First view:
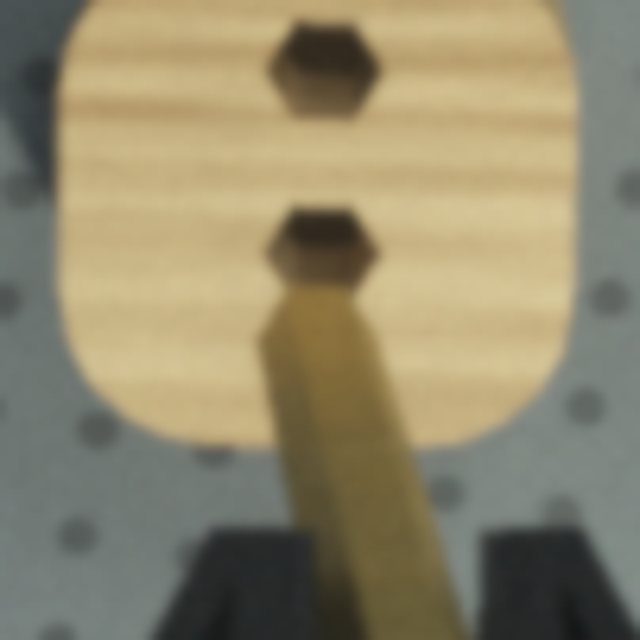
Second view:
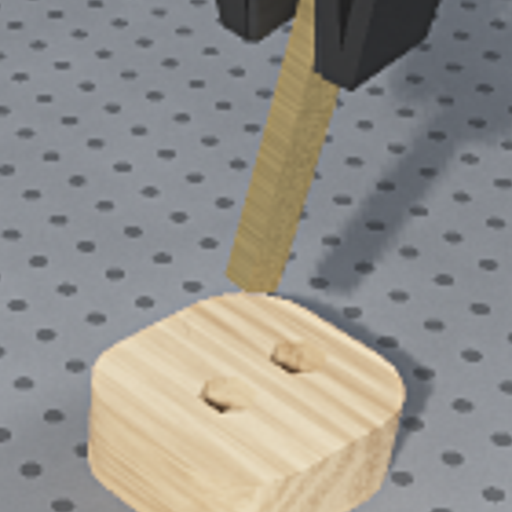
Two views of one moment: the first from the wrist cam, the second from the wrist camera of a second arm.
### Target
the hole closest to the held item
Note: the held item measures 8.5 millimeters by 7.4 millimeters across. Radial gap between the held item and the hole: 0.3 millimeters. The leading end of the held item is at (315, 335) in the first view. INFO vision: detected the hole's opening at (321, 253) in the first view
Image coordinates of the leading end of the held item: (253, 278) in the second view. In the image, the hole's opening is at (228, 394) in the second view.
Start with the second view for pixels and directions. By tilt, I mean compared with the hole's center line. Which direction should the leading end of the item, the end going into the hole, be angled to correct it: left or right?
right

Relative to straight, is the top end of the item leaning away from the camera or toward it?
It leans 3 degrees toward the camera.

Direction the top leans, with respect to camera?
Toward the camera.

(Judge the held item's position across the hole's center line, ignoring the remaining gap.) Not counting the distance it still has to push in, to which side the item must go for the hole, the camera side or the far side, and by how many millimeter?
To the camera side, 1.5 mm.

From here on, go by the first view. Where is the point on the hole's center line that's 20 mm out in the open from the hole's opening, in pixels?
(315, 373)

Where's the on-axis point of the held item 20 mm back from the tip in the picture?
(348, 463)

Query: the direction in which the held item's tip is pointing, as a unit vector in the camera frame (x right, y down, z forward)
[-0.13, -0.16, 0.98]

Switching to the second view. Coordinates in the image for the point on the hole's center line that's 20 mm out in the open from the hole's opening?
(244, 272)

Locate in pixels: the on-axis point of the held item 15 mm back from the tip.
(281, 181)

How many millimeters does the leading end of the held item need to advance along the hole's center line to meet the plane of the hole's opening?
18.4 mm

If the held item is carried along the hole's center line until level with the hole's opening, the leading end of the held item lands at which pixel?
(237, 389)

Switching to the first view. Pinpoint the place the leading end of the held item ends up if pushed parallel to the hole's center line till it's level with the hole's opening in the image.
(321, 229)
